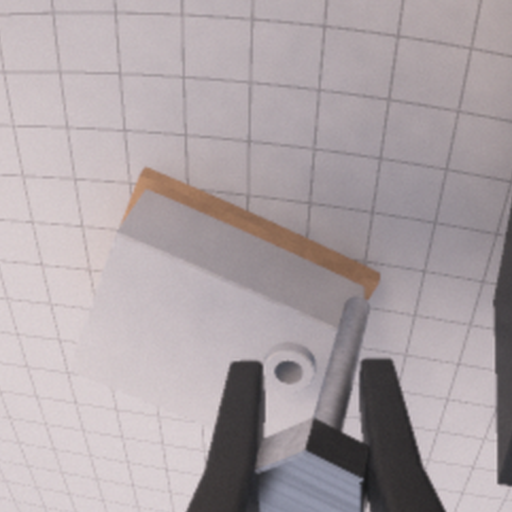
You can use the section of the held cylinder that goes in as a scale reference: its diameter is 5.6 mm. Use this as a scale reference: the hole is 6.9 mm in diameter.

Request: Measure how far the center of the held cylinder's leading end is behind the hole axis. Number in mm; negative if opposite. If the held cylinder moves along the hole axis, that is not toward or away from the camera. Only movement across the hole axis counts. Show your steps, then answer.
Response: Leading end at (357, 306), hole at (288, 372)
Gap along the axis ≈ 2.3 mm
Pushed straight in, it lands at (357, 301)
Its miss has a component of 78.2 px toward the viewer
Scale that way ≈ 3.68 px/mm
Offset = 78.2 / 3.68 = 21.2 mm
=> -21.2
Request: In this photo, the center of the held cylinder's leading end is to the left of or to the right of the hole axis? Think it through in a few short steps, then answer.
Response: Leading end at (357, 306), hole at (288, 372)
Gap along the axis ≈ 2.3 mm
Pushed straight in, it lands at (357, 301)
Its miss has a component of 61.1 px to the right
Scale that way ≈ 4.43 px/mm
Offset = 61.1 / 4.43 = 13.8 mm
=> Right
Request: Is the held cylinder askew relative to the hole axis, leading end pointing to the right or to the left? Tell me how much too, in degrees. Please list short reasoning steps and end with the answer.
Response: Leading end at (357, 306)
50 mm back along its center line: (318, 461)
If it were straight, that would be at (351, 466)
The difference has a component of 33.3 px to the left
At about 6.17 px/mm, that's 33.3 / 6.17 = 5.4 mm
Its rear end leans asin(5.4 / 50) = 6° that way, so its leading end points to the right
=> Right, 6°
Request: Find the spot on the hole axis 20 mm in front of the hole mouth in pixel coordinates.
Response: (280, 427)
